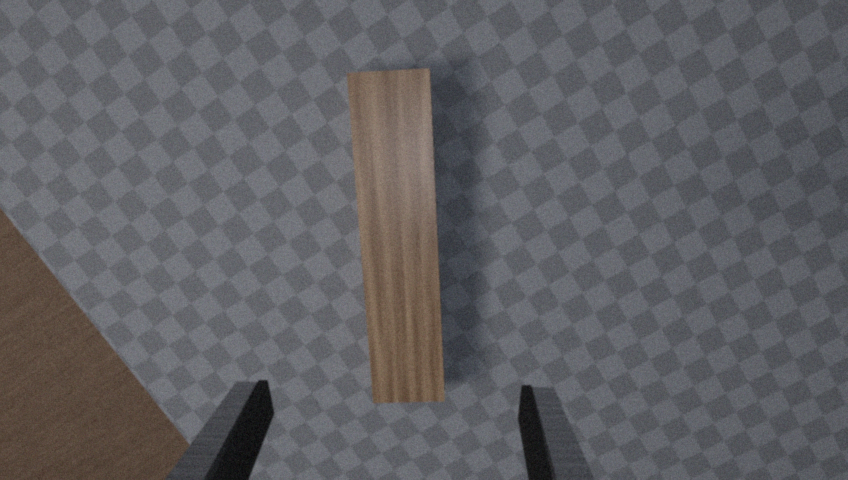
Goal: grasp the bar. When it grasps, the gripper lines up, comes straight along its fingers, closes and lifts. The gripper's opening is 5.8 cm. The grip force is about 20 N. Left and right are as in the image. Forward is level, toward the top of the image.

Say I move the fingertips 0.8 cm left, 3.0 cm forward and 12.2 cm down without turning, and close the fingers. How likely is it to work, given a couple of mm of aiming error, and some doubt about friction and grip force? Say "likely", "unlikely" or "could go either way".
likely

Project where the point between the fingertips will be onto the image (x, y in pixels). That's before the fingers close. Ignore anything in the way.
(400, 199)

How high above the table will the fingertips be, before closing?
0.6 cm

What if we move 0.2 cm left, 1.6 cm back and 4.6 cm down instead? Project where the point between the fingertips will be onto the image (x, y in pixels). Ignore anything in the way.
(400, 368)

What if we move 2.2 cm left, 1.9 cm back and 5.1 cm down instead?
(344, 368)
